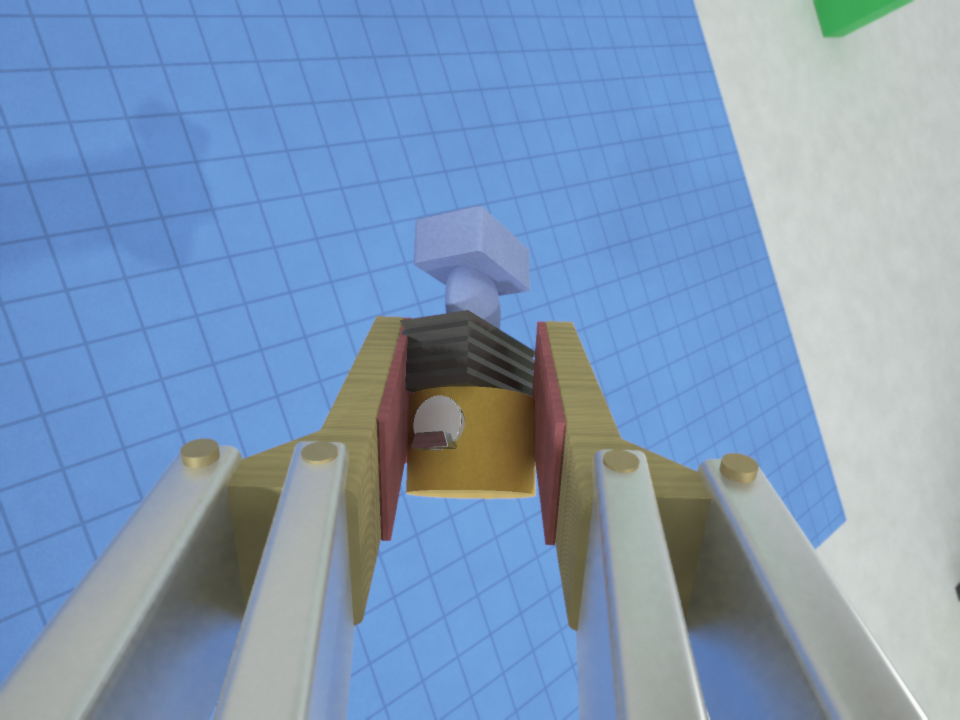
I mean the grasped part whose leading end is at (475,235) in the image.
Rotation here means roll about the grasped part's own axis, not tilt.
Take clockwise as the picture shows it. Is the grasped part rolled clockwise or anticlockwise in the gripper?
anticlockwise
